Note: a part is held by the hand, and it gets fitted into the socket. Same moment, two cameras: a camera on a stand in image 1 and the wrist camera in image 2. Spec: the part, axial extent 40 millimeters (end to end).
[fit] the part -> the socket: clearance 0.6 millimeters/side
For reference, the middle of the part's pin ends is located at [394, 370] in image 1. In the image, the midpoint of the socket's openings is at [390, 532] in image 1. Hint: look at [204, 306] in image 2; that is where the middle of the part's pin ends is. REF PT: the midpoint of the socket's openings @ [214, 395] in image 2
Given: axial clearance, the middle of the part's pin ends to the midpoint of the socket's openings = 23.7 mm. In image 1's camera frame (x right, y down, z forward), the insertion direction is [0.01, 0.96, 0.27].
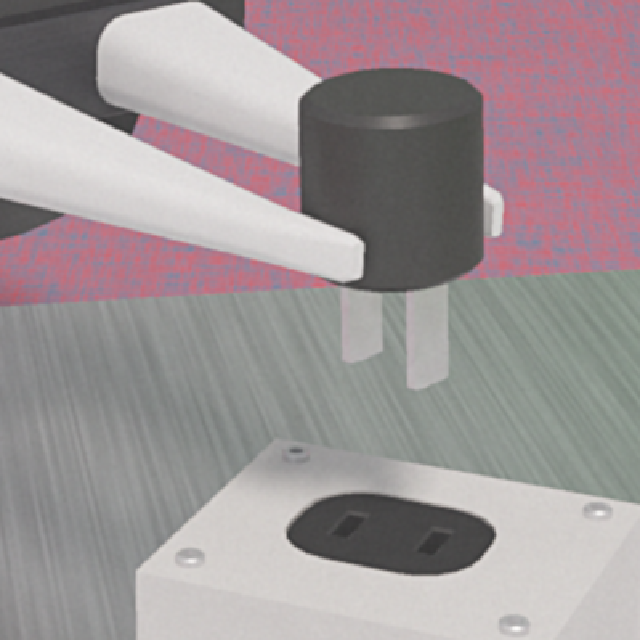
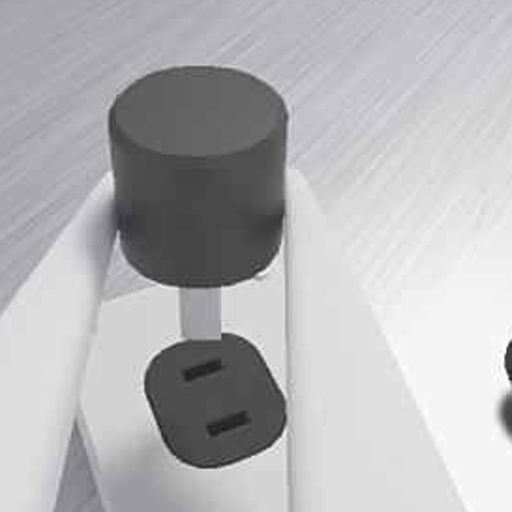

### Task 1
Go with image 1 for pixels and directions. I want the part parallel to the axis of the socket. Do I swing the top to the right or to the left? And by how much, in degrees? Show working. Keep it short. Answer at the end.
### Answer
Tip at [394, 370]
30 mm back along its center line: [391, 162]
If it were straight, that would be at [397, 162]
The difference has a component of 6.0 px to the left
At about 7.49 px/mm, that's 6.0 / 7.49 = 0.8 mm
Its top leans asin(0.8 / 30) = 2° that way, so its tip points to the right
Final answer: Right, 2 degrees
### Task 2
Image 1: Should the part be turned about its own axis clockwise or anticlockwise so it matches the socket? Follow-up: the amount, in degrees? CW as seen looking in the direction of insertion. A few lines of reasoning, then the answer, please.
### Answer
Across its tip, its midline runs from [378, 377] to [411, 364]
Matched to the socket, that would run from [386, 379] to [403, 362]
So it's rolled about 24° clockwise
Final answer: Anticlockwise, 24 degrees
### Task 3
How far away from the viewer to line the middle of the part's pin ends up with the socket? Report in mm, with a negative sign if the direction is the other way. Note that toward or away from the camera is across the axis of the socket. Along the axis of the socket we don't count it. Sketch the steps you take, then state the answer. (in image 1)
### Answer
Image 1: tip at [394, 370], socket at [390, 532]
Image 2: tip at [204, 306], socket at [214, 395]
Let g be the gap along the axis, d the offset away from image 1's camera, and s the offset to the right in image 1
s ≈ 0.3 mm
In image 1 it looks 21.7 mm out along the axis: 0.9 g + 0.44 d = 21.7
In image 2 it looks 14.0 mm out along the axis: 0.6 g - 0.5 d + 0.62 s = 14.0
Solving: g = 23.7 mm, d = 0.8 mm
Final answer: -0.8
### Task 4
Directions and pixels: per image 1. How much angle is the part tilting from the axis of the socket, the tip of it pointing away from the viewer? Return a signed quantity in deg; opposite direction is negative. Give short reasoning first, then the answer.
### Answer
Tip at [394, 370]
30 mm back along its center line: [391, 162]
If it were straight, that would be at [397, 162]
The difference has a component of 0.6 px toward the viewer
At about 2.33 px/mm, that's 0.6 / 2.33 = 0.3 mm
Its top leans asin(0.3 / 30) = 1° that way, so its tip points away from the viewer
Final answer: 1
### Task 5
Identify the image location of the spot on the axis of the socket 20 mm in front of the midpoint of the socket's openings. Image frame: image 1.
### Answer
[392, 398]
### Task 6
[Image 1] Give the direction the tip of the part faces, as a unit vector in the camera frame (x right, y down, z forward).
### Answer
[0.04, 0.96, 0.27]
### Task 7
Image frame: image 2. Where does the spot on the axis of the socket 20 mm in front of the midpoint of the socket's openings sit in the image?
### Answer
[210, 320]
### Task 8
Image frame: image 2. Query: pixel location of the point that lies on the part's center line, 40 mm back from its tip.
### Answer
[198, 107]
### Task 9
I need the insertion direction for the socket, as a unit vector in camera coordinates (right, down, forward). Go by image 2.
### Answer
[-0.01, 0.81, 0.59]
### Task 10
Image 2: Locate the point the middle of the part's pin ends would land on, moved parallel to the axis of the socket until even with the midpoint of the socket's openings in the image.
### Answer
[209, 396]
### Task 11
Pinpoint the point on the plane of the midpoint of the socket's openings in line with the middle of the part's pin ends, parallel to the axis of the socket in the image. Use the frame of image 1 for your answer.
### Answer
[392, 529]
